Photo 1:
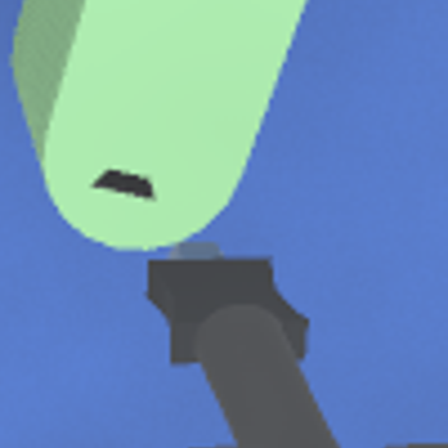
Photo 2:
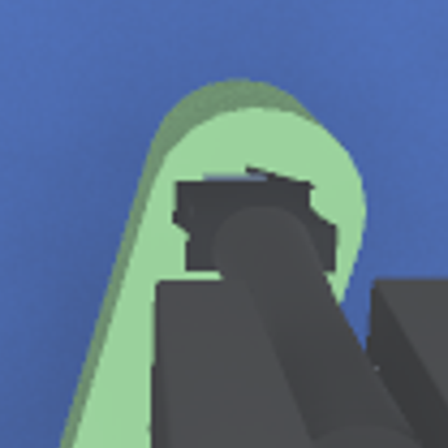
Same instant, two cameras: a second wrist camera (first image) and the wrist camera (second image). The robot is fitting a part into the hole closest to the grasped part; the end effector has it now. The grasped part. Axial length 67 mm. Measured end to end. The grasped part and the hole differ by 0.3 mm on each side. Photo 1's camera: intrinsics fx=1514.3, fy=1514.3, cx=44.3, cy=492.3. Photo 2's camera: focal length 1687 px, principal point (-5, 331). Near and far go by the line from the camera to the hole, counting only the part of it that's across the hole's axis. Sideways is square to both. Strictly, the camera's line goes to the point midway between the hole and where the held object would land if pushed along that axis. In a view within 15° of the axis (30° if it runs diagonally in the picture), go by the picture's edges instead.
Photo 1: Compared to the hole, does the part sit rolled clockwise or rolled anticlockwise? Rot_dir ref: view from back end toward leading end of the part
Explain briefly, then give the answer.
Across its leading end, its midline runs from (168, 248) to (222, 247)
Matched to the hole, that would run from (169, 241) to (220, 254)
So it's rolled about 16° anticlockwise
Answer: Anticlockwise
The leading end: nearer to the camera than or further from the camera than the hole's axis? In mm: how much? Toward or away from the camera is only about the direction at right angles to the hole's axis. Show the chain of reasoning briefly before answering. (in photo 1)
Leading end at (195, 248), hole at (126, 183)
Gap along the axis ≈ 11.4 mm
Pushed straight in, it lands at (172, 200)
Its miss has a component of 35.8 px further from the camera
Scale that way ≈ 9.11 px/mm
Offset = 35.8 / 9.11 = 3.9 mm
Answer: 3.9 mm further
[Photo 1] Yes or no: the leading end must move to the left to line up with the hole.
Yes
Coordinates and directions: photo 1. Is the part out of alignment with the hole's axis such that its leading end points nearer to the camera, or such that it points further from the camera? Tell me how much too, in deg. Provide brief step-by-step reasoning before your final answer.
Leading end at (195, 248)
30 mm back along its center line: (256, 380)
If it were straight, that would be at (271, 408)
The difference has a component of 30.7 px nearer to the camera
At about 10.65 px/mm, that's 30.7 / 10.65 = 2.9 mm
Its back end leans asin(2.9 / 30) = 6° that way, so its leading end points further from the camera
Answer: 6° further
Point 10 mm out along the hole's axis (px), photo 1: (143, 224)
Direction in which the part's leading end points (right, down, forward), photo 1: [-0.07, -0.48, 0.87]
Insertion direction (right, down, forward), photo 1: [-0.12, -0.55, 0.82]
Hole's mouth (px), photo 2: (277, 185)
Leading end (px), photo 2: (232, 180)
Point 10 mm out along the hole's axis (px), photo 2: (286, 202)
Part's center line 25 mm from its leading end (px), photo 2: (265, 258)
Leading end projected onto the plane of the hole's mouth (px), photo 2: (226, 163)
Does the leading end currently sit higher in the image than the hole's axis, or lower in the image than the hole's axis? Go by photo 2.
Higher
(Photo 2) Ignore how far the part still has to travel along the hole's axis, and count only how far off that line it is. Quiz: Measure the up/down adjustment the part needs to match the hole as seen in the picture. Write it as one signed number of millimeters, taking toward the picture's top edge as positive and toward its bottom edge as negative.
-2.1 mm
